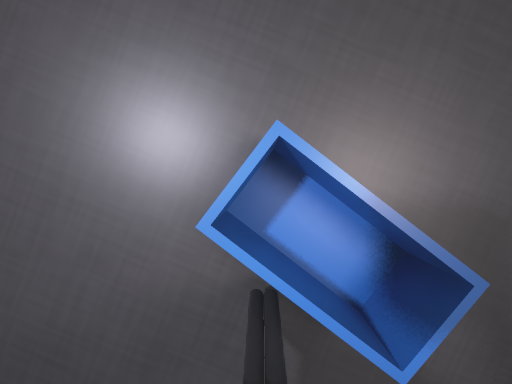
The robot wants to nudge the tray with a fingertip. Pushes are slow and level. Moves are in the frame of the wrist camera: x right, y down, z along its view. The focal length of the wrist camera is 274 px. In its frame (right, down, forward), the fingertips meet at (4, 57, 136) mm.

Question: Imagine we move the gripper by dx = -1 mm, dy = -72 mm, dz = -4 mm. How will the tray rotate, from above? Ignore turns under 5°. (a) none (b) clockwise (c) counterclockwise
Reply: b
